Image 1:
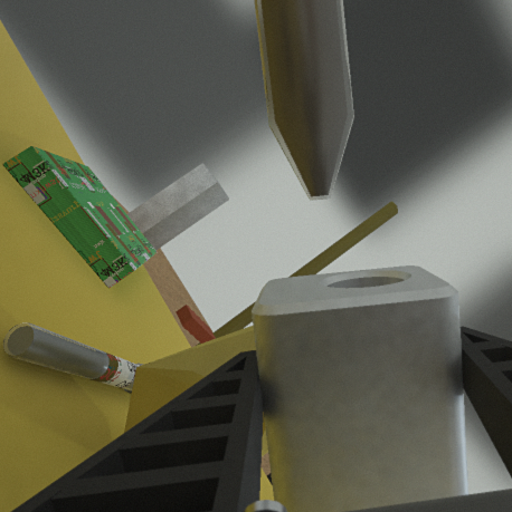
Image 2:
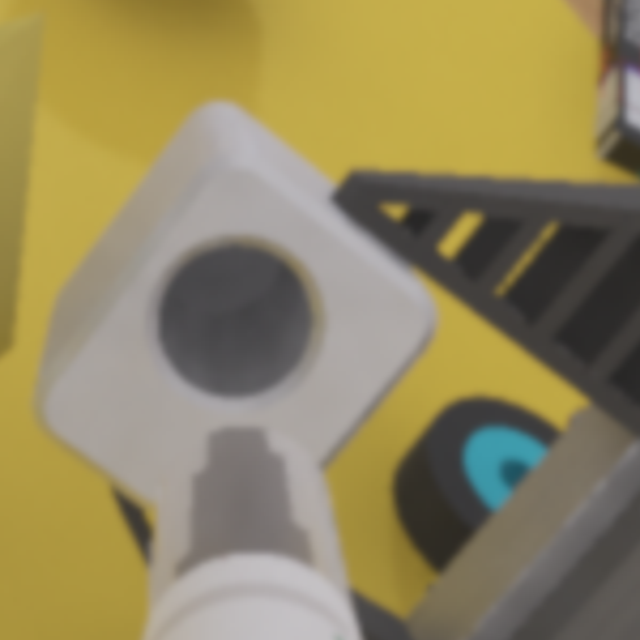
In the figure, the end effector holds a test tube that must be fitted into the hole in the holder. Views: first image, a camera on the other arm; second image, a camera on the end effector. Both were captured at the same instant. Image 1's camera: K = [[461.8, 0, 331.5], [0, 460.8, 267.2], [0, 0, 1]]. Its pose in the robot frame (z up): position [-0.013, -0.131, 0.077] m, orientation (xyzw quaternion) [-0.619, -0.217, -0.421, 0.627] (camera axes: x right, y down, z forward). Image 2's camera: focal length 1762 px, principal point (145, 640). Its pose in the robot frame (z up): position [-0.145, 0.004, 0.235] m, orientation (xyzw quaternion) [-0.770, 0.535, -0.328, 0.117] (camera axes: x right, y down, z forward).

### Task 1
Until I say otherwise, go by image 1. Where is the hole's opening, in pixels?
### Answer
(365, 278)
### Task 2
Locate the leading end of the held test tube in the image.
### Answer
(320, 199)
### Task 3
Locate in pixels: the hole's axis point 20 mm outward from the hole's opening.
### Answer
(358, 194)
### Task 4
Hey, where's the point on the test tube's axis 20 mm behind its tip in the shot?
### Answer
(309, 105)
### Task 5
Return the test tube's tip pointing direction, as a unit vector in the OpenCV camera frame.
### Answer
[0.11, 0.99, 0.12]
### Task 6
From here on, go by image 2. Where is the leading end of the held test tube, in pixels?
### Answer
(240, 464)
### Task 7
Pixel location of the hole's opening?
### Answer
(235, 325)
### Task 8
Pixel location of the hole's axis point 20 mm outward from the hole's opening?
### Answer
(244, 365)
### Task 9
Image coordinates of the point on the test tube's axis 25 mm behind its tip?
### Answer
(244, 536)
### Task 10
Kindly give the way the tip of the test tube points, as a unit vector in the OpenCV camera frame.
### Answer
[0.03, -0.38, 0.92]
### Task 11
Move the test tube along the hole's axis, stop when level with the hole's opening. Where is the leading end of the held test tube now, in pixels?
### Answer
(231, 417)
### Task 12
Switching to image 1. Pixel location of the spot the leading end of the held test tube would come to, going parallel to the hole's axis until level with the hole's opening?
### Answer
(328, 287)
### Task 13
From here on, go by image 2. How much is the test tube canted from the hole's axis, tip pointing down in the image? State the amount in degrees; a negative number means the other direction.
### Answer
1
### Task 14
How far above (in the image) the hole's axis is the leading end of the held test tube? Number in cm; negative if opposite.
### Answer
-1.15
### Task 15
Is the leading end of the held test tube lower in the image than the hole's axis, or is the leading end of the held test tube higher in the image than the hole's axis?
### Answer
Lower
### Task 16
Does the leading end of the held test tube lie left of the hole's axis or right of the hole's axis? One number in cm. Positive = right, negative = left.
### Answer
-0.02
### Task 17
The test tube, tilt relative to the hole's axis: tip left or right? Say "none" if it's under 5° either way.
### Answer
none
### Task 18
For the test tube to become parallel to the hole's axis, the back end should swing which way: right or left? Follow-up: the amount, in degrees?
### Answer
2° right
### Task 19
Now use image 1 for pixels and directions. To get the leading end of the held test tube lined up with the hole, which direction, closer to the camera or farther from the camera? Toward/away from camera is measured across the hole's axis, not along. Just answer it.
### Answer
Farther
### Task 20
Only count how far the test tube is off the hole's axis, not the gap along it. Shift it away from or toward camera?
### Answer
Away
